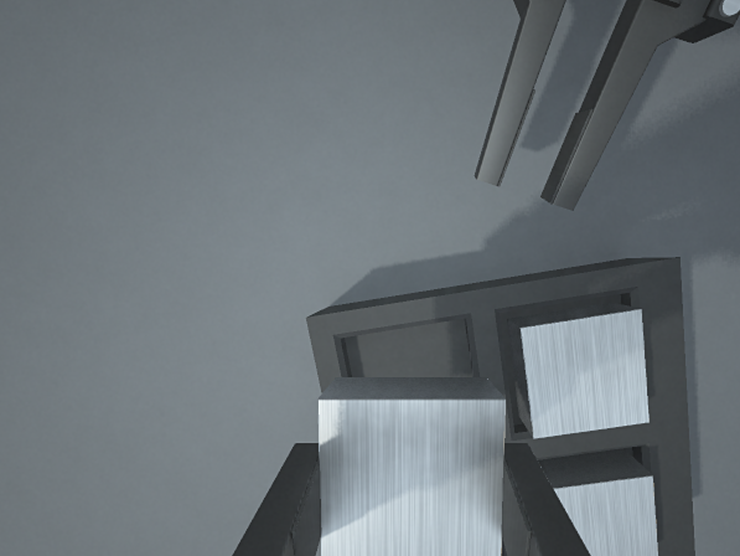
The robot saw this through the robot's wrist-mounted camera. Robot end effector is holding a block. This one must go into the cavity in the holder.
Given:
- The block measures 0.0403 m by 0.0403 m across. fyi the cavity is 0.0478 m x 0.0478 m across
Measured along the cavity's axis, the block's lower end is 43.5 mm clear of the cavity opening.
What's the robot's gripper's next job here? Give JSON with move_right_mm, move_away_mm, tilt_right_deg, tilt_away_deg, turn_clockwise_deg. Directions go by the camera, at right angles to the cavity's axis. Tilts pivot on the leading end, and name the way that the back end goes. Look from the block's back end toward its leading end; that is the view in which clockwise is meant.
{"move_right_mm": -0.6, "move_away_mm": -2.2, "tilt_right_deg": -1, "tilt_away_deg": 4, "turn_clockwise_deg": -9}
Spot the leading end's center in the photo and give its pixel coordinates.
(411, 449)
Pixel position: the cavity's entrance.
(412, 390)
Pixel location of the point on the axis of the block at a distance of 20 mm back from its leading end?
(411, 485)
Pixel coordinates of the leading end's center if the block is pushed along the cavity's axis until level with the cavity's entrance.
(413, 396)
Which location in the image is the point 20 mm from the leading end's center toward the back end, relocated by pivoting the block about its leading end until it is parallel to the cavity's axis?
(409, 491)
